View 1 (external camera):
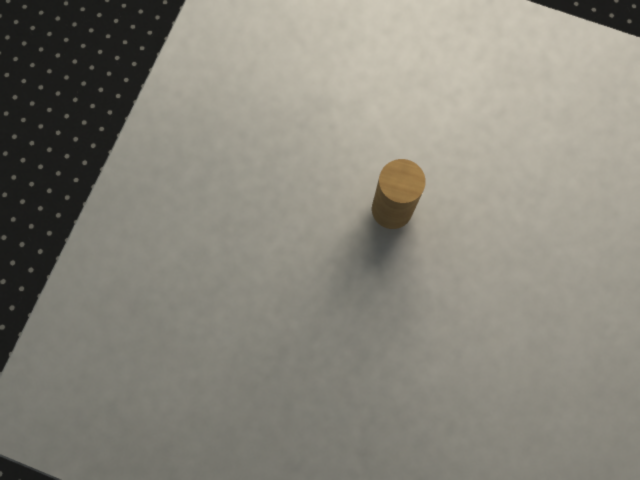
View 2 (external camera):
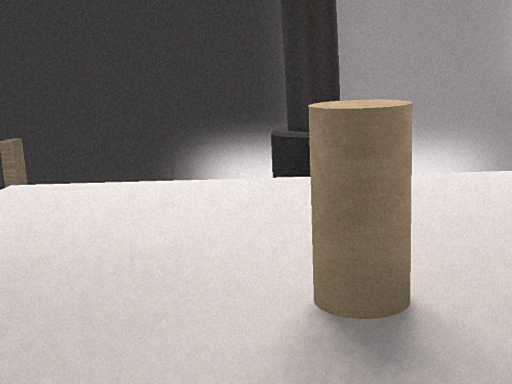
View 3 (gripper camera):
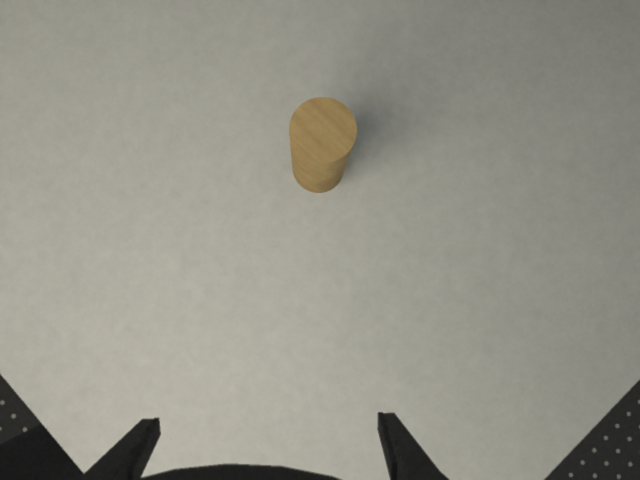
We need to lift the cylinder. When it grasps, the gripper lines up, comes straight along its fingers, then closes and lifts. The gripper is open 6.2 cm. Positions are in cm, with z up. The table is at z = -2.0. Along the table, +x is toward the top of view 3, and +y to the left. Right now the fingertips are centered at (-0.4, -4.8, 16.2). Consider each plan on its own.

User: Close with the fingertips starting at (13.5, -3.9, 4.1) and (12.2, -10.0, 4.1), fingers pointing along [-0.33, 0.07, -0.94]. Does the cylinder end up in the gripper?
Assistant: Yes

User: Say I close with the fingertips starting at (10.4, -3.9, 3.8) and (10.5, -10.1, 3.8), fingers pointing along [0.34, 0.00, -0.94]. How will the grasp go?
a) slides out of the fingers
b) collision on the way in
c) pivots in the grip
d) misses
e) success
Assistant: a

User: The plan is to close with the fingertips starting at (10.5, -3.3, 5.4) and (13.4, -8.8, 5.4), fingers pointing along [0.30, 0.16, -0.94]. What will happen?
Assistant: It's held firmly, and lifts cleanly.

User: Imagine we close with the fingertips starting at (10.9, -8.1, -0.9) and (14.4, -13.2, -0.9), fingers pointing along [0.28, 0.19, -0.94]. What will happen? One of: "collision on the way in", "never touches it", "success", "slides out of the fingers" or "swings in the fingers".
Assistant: collision on the way in

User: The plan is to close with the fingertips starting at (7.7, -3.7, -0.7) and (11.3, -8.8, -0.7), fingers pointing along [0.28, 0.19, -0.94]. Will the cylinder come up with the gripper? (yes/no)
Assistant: no

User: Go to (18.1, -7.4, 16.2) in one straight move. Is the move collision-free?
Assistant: Yes

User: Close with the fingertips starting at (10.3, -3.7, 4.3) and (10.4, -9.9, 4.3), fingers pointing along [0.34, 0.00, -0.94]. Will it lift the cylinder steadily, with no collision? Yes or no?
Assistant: No

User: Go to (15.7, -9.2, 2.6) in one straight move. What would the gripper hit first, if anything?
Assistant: The cylinder

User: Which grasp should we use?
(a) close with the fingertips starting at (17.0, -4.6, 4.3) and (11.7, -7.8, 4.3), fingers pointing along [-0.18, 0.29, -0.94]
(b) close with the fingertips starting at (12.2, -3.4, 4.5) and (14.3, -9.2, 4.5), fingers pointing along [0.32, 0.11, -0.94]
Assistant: (b)

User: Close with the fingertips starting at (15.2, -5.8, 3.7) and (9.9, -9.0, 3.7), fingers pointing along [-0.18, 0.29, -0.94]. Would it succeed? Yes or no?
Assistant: Yes

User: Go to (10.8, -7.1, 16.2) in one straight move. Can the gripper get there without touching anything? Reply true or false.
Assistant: true
